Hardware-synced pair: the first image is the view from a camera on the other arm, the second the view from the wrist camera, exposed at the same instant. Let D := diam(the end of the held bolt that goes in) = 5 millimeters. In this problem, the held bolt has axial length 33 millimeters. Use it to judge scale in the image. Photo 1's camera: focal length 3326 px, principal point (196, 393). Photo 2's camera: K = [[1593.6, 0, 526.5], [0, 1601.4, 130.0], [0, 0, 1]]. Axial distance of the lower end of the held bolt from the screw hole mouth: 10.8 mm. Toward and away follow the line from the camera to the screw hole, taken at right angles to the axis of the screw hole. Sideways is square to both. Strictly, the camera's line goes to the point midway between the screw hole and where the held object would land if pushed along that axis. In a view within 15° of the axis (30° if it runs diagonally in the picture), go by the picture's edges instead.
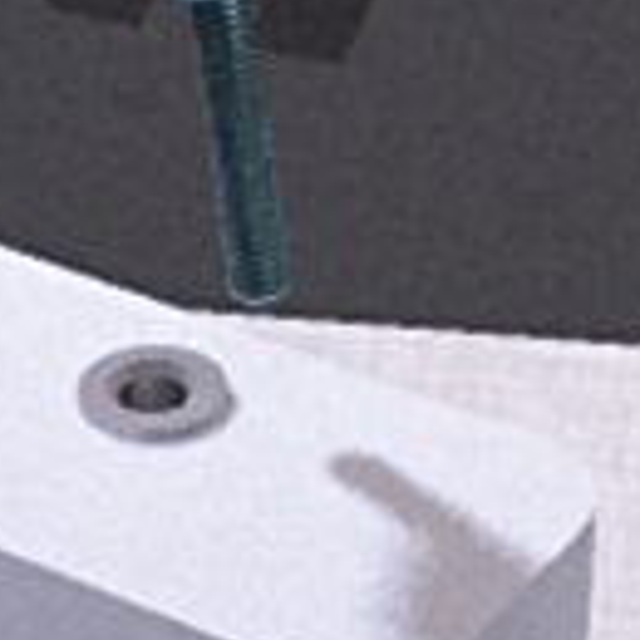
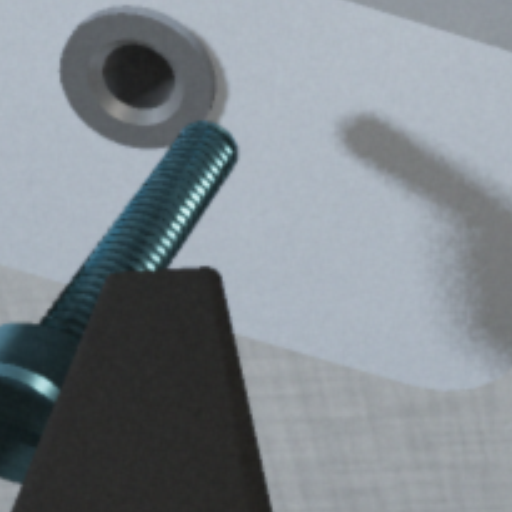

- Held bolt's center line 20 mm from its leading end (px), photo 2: (101, 301)
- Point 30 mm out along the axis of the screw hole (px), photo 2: (3, 297)

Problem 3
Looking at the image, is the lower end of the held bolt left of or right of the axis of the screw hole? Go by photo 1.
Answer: Right

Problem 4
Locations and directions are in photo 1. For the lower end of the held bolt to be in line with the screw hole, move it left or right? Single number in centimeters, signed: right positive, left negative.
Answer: -0.90
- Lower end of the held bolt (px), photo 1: (260, 288)

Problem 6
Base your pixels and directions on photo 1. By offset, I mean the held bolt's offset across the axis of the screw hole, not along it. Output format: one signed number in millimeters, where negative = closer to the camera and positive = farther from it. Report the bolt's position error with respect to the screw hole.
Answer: -2.1

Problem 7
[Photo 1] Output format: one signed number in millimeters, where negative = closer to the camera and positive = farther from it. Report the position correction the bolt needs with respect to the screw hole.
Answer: 2.1
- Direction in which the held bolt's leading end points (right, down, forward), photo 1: [0.12, 0.84, 0.53]
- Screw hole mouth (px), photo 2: (135, 82)
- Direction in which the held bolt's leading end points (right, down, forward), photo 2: [0.19, -0.50, 0.84]
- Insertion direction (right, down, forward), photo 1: [0.02, 0.83, 0.56]

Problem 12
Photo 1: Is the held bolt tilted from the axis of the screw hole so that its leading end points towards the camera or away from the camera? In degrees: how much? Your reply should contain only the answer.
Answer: 2° towards
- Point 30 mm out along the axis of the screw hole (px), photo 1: (143, 71)
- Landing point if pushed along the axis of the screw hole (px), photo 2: (243, 79)
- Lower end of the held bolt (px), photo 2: (210, 146)
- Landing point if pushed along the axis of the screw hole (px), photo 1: (261, 397)

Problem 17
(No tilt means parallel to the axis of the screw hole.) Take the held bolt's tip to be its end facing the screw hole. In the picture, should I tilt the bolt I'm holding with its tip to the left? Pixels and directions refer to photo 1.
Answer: Yes
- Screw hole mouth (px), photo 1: (153, 386)
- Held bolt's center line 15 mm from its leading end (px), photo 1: (238, 126)
